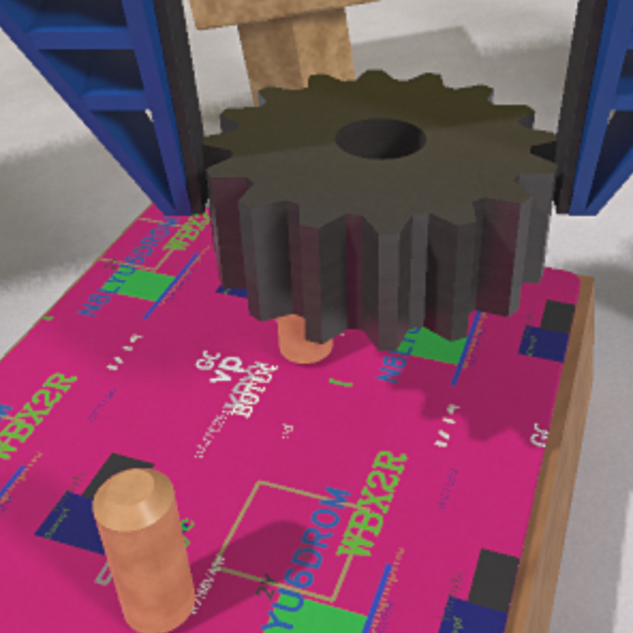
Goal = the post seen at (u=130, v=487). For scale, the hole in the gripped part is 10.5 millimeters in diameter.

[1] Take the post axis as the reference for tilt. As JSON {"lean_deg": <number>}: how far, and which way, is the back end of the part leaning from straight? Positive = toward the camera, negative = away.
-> {"lean_deg": -1.6}
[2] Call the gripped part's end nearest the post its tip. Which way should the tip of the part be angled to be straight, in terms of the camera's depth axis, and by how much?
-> Away from the camera, 1.6°
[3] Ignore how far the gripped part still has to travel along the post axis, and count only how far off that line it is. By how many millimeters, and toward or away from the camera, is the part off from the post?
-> 27.2 mm away from the camera.
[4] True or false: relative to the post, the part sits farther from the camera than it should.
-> True
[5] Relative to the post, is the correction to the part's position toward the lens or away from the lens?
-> Toward the lens
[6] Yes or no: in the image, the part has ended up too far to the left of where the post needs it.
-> No
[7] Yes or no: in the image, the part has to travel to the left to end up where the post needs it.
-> Yes
